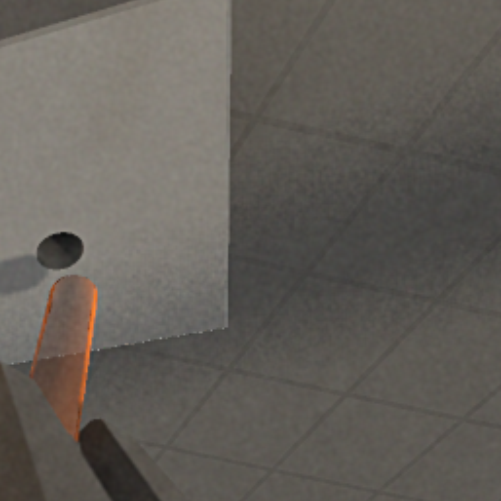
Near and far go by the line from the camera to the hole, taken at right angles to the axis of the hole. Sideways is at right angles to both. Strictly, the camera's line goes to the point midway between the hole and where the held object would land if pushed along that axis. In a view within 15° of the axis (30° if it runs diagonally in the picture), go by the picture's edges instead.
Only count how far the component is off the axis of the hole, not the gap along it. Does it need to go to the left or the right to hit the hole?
left
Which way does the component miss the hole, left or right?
right
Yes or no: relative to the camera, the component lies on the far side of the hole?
No
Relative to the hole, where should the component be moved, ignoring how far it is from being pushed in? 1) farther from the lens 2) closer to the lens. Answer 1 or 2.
1
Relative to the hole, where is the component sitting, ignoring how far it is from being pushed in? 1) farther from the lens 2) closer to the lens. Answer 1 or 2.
2
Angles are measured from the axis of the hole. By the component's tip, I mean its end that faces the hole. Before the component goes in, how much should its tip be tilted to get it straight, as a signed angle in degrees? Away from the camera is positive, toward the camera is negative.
-15°
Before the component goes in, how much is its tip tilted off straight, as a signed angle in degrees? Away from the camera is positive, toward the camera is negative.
+15°
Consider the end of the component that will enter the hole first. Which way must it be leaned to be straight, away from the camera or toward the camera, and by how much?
Toward the camera, 15°
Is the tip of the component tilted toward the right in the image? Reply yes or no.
yes
